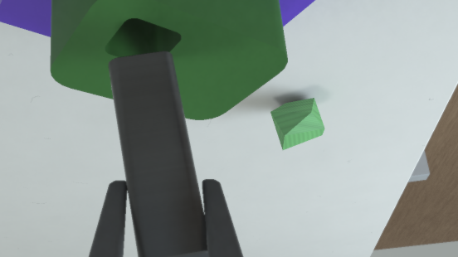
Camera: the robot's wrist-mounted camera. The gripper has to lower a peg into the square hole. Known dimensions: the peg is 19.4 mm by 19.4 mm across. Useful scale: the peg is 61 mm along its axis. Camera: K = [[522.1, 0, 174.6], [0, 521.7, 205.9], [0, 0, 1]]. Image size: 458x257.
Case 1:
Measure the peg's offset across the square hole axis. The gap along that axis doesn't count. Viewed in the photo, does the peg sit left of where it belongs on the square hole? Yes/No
Yes

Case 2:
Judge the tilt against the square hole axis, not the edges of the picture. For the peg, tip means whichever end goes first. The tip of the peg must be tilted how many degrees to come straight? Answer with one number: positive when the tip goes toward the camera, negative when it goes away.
-1.6°

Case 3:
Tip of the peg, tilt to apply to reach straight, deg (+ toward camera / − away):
-1.6°

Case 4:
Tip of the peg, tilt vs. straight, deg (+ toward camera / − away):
1.6°

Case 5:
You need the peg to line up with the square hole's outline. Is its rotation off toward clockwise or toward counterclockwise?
It's off toward counterclockwise.

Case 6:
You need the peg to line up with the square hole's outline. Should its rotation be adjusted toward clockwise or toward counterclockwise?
It should be adjusted toward clockwise.

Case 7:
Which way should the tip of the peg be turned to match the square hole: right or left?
Right

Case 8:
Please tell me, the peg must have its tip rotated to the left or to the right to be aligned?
To the right.
